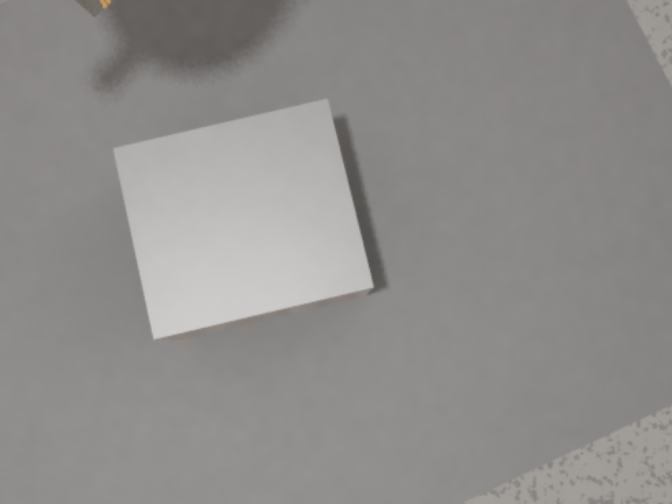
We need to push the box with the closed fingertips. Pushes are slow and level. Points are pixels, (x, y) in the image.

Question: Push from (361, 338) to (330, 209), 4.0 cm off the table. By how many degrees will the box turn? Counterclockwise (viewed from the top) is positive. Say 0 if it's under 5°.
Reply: 31
